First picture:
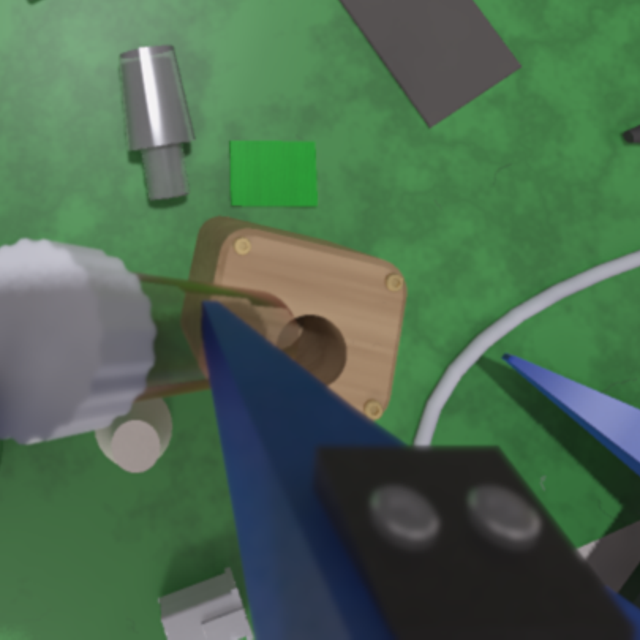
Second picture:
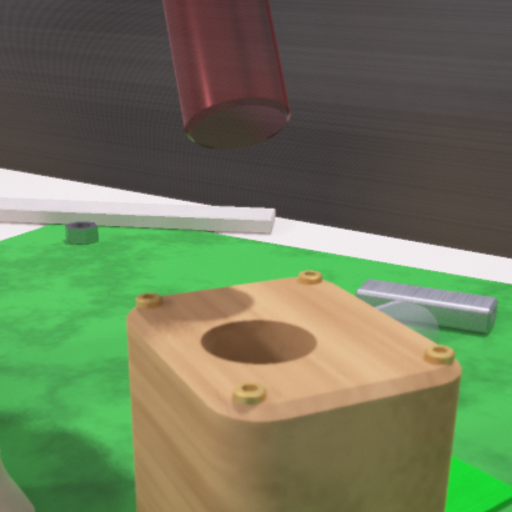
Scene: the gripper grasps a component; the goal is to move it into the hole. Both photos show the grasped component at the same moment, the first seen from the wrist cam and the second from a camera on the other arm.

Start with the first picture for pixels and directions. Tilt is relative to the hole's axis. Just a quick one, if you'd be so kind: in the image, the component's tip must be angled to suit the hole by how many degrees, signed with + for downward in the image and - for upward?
-12°
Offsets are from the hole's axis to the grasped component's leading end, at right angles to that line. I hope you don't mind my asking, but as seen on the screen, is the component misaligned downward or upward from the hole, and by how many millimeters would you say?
Upward, 13.1 mm
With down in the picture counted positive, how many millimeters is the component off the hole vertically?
-13.1 mm
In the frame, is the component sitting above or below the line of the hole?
Above
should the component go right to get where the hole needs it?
yes
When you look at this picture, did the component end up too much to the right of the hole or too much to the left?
left
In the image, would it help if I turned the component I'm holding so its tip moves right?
No
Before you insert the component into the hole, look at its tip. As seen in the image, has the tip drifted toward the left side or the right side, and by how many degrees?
The right side, 32 degrees
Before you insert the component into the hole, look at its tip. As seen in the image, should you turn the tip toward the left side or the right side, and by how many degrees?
The left side, 32 degrees
